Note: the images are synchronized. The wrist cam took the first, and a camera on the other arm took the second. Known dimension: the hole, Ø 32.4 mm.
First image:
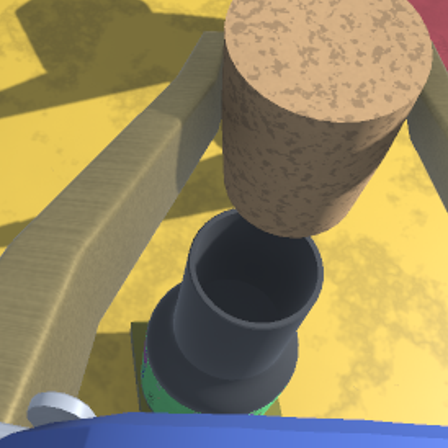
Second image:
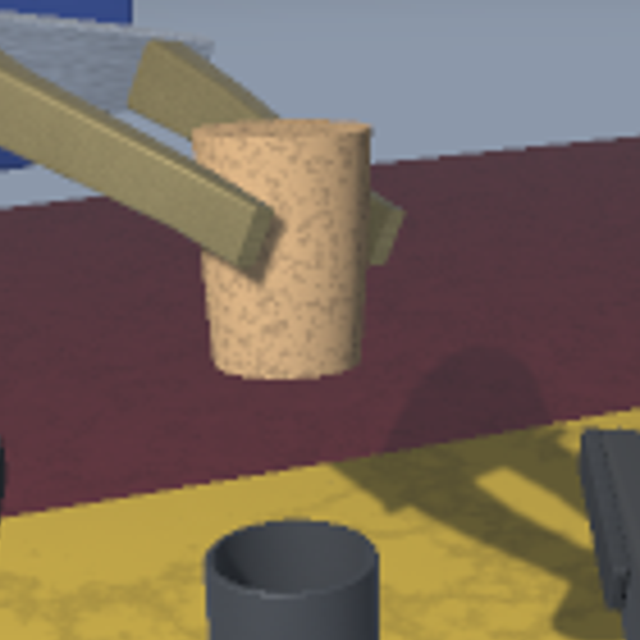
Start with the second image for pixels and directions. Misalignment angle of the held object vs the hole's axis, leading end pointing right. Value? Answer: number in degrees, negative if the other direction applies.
-1
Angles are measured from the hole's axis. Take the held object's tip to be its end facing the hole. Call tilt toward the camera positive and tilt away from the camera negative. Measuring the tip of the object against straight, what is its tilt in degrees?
+6°
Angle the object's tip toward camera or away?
away
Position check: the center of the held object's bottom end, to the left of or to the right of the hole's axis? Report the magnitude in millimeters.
Right, 1 mm
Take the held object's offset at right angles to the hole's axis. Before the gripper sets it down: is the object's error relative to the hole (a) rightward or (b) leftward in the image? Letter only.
a
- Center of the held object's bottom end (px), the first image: (291, 176)
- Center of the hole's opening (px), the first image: (257, 265)
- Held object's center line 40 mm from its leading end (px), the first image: (324, 55)
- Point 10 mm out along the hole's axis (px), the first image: (264, 248)
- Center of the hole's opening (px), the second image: (290, 555)
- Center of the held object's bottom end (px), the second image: (287, 360)
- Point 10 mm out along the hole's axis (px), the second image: (288, 510)
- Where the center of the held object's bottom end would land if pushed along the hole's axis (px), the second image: (295, 555)
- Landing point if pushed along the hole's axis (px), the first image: (255, 262)
